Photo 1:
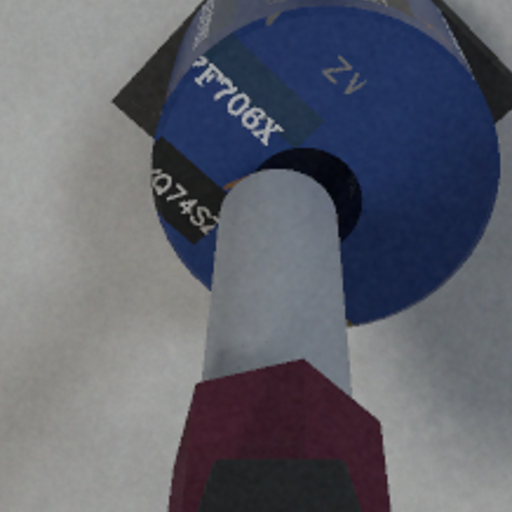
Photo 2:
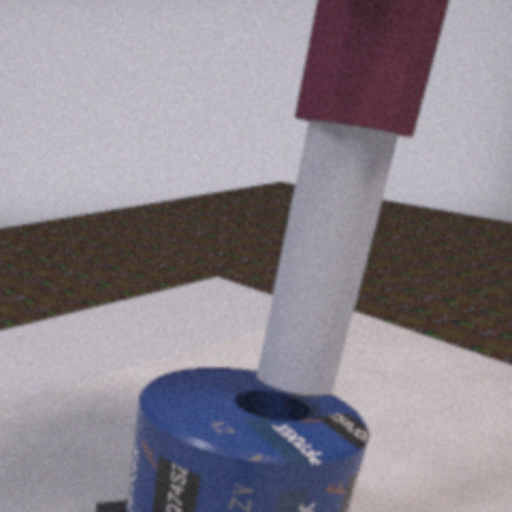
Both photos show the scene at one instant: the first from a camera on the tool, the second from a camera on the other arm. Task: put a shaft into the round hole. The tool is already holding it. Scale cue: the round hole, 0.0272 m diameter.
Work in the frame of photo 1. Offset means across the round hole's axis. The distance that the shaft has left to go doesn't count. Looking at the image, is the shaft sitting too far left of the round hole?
Yes
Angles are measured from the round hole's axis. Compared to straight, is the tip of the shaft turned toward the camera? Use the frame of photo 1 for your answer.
Yes
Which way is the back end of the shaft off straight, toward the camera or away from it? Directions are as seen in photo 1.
Away from the camera, by 2.7°.
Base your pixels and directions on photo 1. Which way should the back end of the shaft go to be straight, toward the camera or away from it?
Toward the camera, by 2.7°.
